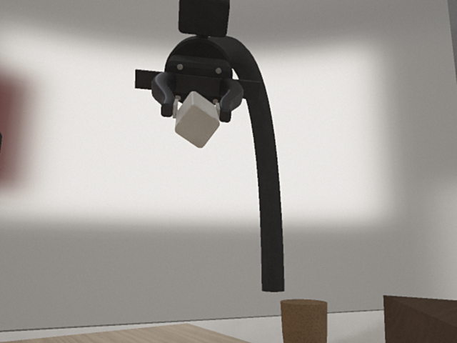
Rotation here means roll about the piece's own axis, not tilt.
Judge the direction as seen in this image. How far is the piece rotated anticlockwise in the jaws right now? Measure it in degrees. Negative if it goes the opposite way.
-31
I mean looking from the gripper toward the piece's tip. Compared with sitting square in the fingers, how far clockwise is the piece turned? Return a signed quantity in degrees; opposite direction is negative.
-31
